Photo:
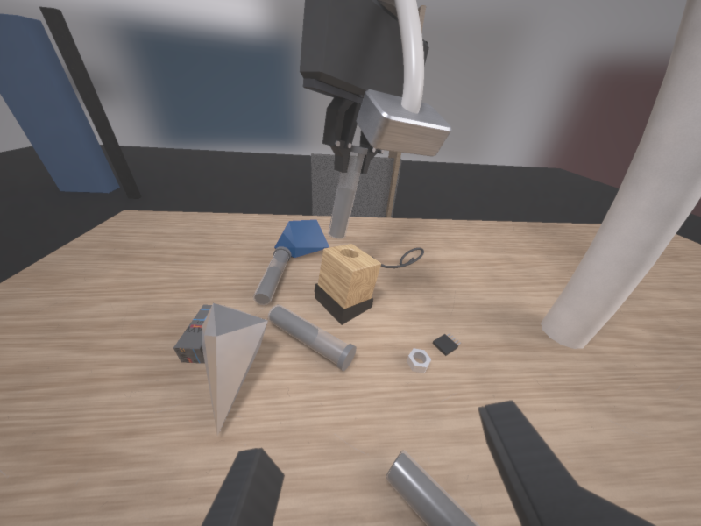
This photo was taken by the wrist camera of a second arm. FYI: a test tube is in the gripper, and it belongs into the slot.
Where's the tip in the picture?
(336, 236)
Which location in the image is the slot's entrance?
(349, 252)
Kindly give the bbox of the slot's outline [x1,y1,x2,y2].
[340, 248, 358, 257]
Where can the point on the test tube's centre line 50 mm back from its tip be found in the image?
(345, 194)
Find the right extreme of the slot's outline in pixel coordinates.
(358, 254)
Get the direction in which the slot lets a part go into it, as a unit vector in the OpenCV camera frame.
[-0.20, 0.86, 0.46]
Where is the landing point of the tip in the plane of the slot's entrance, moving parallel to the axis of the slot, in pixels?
(335, 243)
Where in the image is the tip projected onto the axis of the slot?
(351, 244)
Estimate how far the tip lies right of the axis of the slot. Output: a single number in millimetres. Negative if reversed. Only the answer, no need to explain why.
-18.5
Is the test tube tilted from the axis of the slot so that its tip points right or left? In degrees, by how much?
Left, 1°
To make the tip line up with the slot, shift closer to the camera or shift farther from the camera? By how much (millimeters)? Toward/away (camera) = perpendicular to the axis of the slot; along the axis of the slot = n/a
Unclear from this view: somewhere between 26.0 mm closer and 14.0 mm closer. I'd look again from closer, or from another side.
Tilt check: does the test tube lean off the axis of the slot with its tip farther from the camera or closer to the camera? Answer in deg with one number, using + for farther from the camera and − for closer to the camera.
-1
